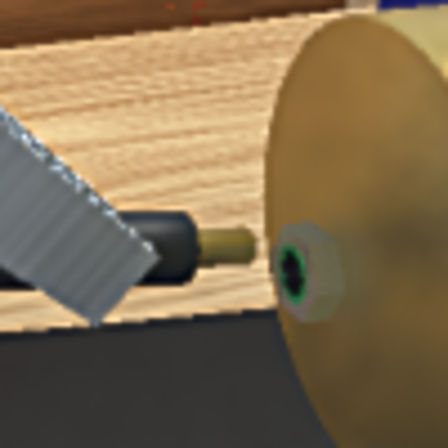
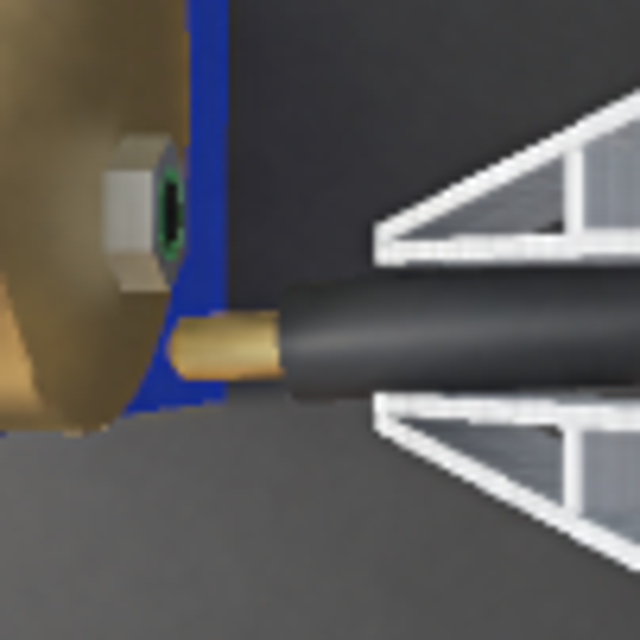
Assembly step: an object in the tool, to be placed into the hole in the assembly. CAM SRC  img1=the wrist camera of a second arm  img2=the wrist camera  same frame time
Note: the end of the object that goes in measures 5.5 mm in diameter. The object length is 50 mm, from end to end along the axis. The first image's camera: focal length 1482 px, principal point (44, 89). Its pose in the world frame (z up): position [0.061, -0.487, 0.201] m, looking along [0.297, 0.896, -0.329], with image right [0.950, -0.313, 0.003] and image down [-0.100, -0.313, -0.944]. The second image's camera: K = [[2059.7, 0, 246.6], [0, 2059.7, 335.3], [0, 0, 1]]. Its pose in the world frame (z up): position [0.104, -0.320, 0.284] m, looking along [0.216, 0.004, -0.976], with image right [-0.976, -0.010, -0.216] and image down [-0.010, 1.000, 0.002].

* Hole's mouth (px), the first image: (293, 274)
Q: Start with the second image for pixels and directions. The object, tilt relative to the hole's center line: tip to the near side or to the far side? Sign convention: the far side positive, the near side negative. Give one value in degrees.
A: 9
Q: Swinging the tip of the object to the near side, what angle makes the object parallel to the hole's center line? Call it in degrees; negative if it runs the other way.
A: 9
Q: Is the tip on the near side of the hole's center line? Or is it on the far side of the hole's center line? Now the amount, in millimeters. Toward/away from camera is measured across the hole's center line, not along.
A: 0.9 mm to the far side
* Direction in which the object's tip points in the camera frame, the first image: [0.91, 0.03, 0.41]
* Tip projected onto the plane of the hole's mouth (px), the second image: (172, 349)
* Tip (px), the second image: (177, 349)
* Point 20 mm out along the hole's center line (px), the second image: (403, 213)
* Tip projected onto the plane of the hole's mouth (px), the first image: (254, 246)
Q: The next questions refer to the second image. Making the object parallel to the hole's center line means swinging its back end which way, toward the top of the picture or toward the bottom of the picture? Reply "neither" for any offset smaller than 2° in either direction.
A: Down
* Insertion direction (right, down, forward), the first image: [0.95, -0.10, 0.30]
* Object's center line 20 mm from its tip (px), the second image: (400, 335)
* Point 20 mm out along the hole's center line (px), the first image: (152, 295)
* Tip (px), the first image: (250, 246)
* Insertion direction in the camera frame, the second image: [-0.98, -0.01, 0.22]
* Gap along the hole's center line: 0.5 mm
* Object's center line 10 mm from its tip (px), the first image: (188, 248)
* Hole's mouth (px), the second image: (170, 214)
